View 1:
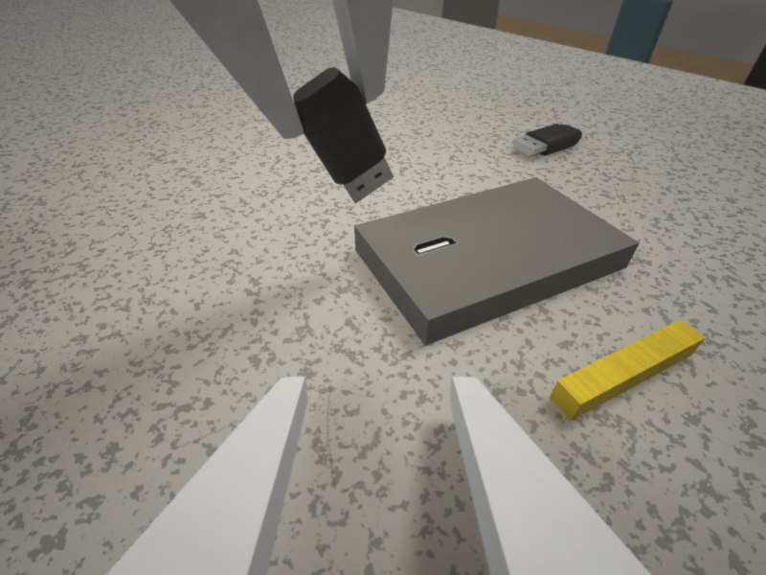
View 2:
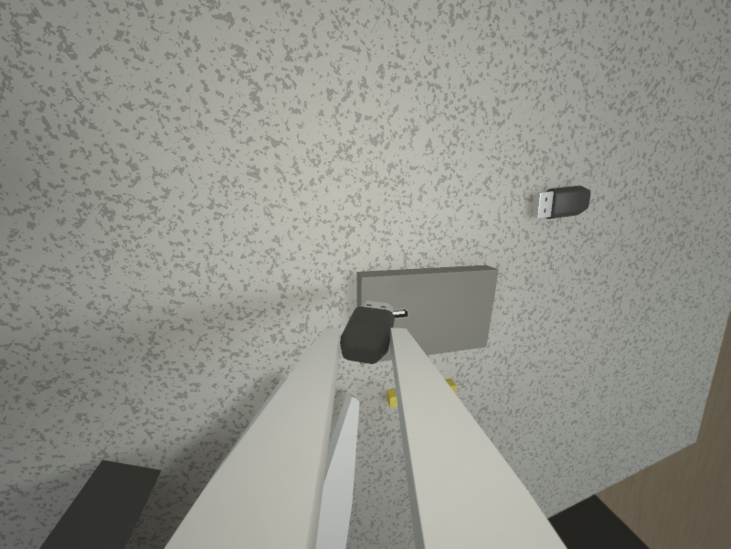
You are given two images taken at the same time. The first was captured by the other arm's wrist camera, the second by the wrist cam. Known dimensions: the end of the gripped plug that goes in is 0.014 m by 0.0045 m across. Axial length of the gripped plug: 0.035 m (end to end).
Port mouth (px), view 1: [433, 244]
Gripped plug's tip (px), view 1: [371, 187]
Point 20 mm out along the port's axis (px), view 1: [440, 188]
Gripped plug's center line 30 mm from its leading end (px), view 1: [326, 103]
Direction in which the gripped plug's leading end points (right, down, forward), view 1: [0.36, 0.48, 0.80]
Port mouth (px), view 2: [395, 313]
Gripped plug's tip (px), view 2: [377, 306]
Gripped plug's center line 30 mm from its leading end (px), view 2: [363, 345]
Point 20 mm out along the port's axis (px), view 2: [410, 331]
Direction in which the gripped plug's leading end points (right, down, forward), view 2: [0.20, -0.34, 0.92]
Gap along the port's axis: 17.8 mm
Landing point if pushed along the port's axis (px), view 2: [367, 292]
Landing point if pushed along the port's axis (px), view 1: [372, 235]
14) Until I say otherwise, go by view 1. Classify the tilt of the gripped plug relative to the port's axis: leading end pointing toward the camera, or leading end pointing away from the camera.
Away
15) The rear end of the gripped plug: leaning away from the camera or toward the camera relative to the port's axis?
Toward
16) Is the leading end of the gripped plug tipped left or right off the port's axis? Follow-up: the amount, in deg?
Right, 19.8°
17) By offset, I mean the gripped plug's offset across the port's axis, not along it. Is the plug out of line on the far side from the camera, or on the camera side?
On the far side from the camera, 3.5 mm.
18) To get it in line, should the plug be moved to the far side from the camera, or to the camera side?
To the camera side, 3.5 mm.
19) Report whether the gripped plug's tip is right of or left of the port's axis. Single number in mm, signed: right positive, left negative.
-20.2
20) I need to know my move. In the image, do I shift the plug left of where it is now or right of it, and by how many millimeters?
Right of it, 20.2 mm
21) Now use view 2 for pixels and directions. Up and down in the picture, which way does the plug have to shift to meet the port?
Down
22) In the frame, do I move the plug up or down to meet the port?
down
